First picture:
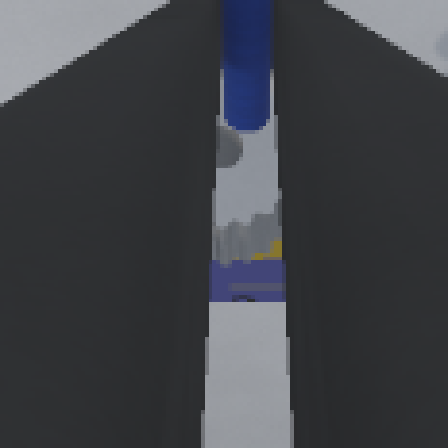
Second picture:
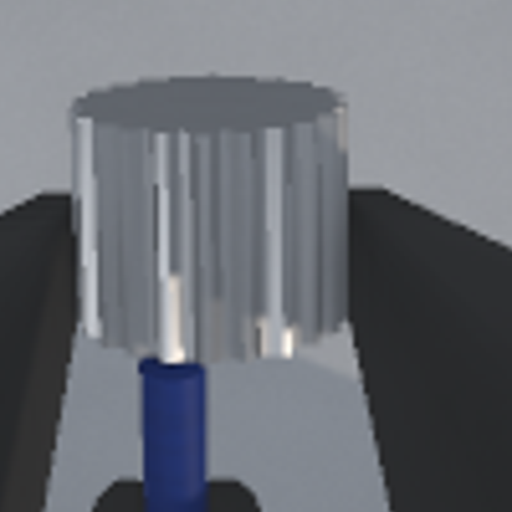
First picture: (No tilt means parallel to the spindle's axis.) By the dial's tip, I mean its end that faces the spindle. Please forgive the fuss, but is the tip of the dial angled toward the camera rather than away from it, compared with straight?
Yes

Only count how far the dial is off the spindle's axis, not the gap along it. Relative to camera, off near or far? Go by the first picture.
Near

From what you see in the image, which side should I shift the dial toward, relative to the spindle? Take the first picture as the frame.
The right

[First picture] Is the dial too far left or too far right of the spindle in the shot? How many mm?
Left, 3 mm
